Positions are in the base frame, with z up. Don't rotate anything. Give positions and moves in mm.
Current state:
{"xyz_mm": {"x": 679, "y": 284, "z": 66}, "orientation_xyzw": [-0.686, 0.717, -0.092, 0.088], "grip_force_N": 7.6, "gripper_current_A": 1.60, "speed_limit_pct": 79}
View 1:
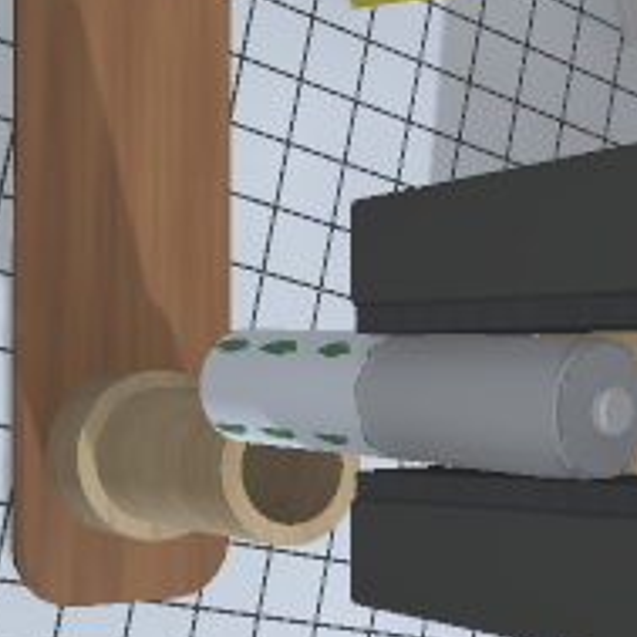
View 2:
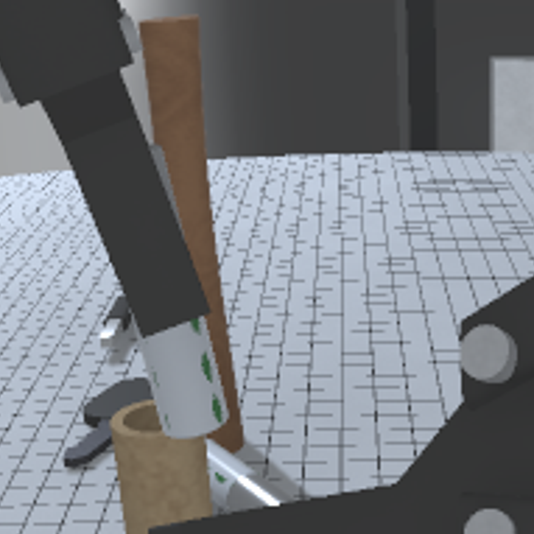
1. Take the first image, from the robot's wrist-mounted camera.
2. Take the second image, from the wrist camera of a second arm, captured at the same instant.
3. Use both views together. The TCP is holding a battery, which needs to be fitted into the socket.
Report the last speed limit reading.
79%

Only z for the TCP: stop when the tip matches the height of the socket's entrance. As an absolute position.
{"x": 679, "y": 284, "z": 65}
